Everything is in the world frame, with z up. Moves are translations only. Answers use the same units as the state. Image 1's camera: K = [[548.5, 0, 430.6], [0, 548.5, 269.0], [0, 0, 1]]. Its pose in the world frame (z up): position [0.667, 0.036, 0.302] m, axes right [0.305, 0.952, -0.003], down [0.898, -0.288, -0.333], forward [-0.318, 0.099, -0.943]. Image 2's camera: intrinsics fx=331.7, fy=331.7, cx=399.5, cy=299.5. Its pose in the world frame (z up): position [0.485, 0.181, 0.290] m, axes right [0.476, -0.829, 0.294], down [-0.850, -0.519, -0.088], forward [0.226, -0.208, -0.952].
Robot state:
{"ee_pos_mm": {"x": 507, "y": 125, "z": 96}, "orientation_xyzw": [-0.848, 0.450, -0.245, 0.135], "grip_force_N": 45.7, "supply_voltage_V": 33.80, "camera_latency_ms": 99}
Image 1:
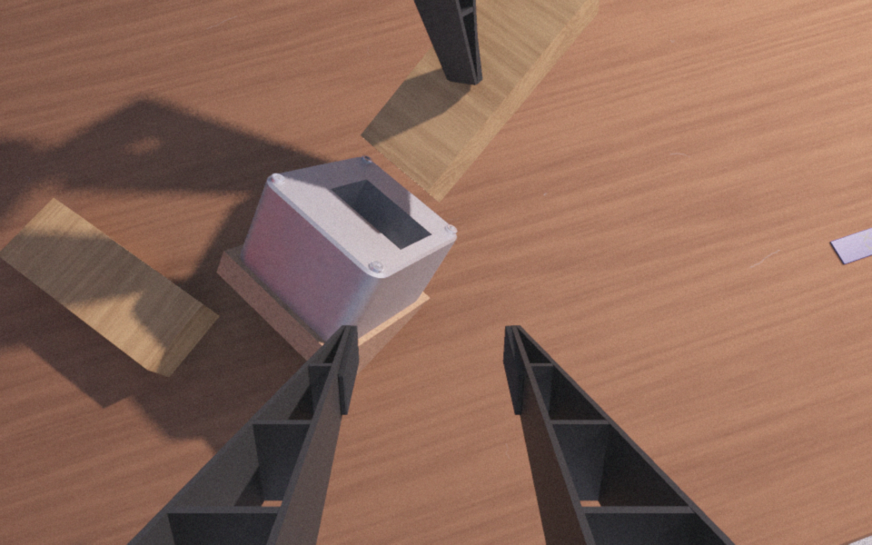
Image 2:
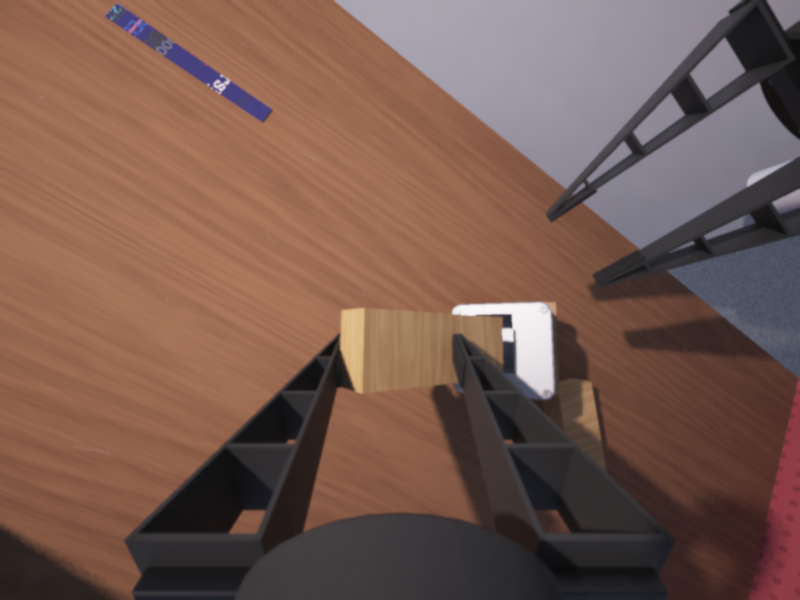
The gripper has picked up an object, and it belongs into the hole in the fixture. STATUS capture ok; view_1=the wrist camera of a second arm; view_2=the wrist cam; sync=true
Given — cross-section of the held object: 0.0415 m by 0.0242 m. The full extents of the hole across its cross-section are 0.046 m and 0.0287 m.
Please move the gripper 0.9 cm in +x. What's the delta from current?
{"x": 9, "y": 0, "z": 0}
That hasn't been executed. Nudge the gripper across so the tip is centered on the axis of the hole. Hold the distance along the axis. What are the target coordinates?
{"x": 508, "y": 126, "z": 96}
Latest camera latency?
99 ms
